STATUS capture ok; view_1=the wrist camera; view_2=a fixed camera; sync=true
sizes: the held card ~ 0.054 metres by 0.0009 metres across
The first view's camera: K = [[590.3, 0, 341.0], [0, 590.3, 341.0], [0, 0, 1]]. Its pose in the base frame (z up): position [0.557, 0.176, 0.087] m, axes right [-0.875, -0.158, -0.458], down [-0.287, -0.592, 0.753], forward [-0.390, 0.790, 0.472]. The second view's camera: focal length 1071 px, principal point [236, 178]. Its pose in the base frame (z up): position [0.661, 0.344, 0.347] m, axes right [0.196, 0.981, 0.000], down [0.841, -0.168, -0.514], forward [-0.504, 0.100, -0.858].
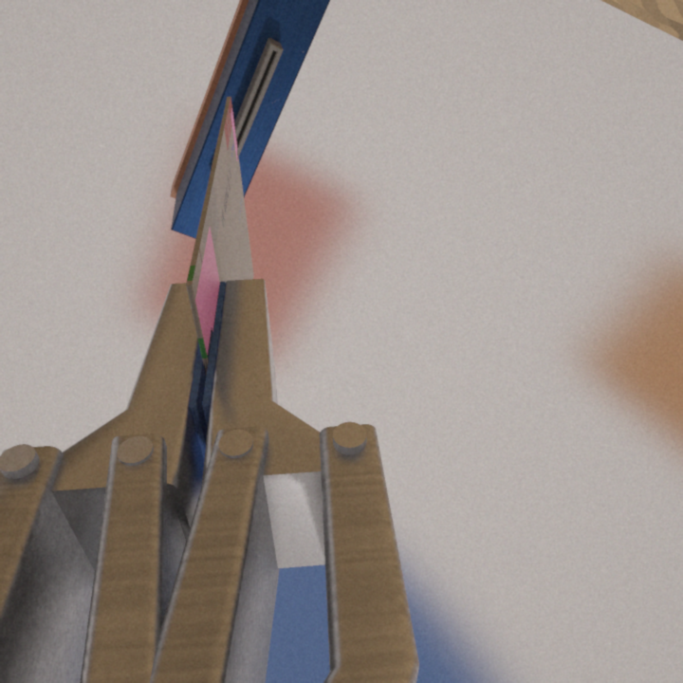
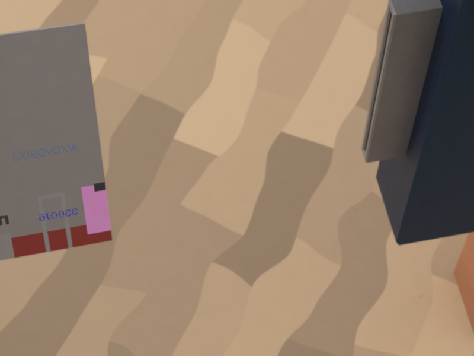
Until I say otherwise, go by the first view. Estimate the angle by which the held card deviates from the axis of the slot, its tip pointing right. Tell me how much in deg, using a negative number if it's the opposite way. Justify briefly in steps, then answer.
Tip at [241, 194]
30 mm back along its center line: [235, 248]
If it were straight, that would be at [244, 242]
The difference has a component of 9.7 px left
At about 4.11 px/mm, that's 9.7 / 4.11 = 2.4 mm
Its tail end leans asin(2.4 / 30) = 5° that way, so its tip points right
=> 5
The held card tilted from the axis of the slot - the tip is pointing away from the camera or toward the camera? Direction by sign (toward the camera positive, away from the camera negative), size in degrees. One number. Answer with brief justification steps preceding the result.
If it were straight, the held card would be seen about 23° from end-on
It's seen about 26° from end-on
Its tail end leans 26 - 23 = 3° away from the camera, so its tip points toward the camera
=> 3
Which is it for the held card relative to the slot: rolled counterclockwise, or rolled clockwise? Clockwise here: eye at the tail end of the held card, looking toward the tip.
counterclockwise
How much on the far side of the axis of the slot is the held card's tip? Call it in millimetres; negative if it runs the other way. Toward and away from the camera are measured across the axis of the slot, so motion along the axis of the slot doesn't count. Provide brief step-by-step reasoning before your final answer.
The first view: tip at [241, 194], slot at [245, 123]
The second view: tip at [99, 137], slot at [375, 88]
Let g be the gap along the axis, d the offset away from the first view's camera, and s the offset to the right in the first view
s ≈ -3.0 mm
In the first view it looks 18.9 mm out along the axis: 0.28 g + 0.96 d + 0.02 s = 18.9
In the second view it looks 61.5 mm out along the axis: 0.97 g - 0.12 d + 0.21 s = 61.5
Solving: g = 64.2 mm, d = 1.0 mm
=> 1.0
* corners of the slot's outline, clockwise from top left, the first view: [272, 53], [275, 54], [221, 185], [218, 184]
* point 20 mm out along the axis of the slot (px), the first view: [247, 140]
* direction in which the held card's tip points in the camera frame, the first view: [-0.08, -0.64, 0.77]
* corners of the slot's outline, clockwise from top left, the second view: [389, 12], [390, 17], [364, 152], [363, 147]
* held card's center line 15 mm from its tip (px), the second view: [31, 148]
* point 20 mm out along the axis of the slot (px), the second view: [291, 102]
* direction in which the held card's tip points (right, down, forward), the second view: [0.97, -0.17, 0.19]
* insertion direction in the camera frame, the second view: [0.98, -0.17, 0.10]
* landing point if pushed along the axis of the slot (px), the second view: [379, 90]
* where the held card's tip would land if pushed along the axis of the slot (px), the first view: [237, 126]
